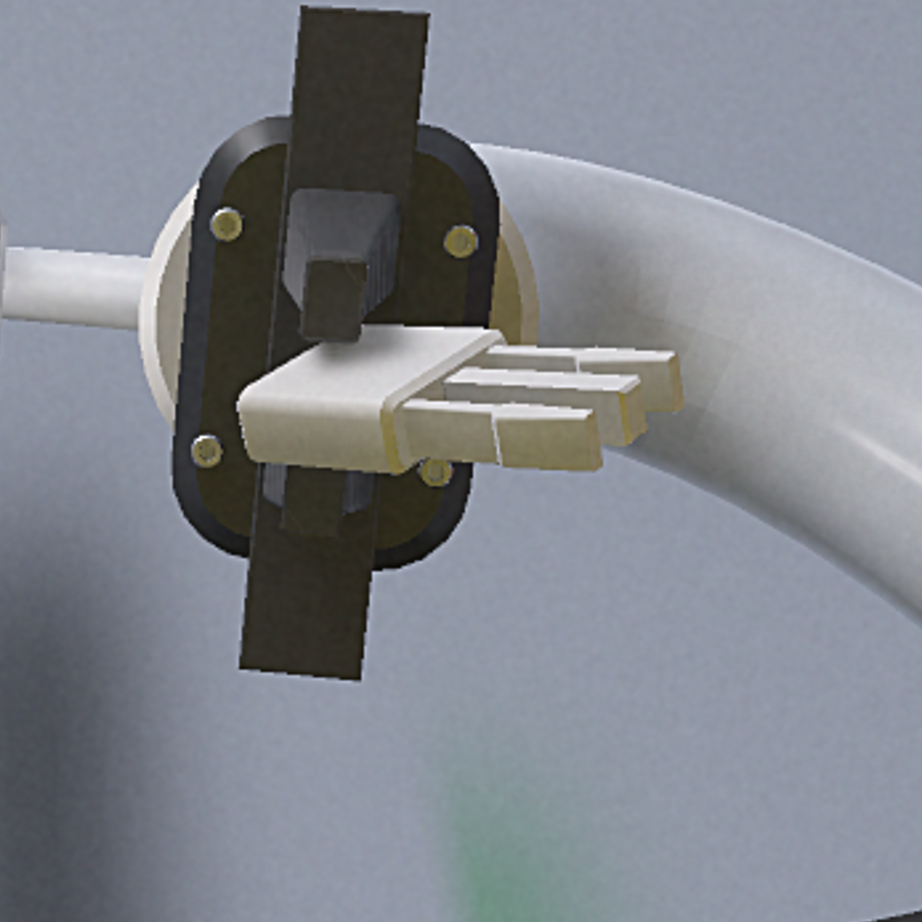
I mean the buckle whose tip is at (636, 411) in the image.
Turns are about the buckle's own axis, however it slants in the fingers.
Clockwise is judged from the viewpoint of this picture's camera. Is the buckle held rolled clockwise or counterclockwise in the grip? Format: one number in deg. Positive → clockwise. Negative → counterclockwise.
-20
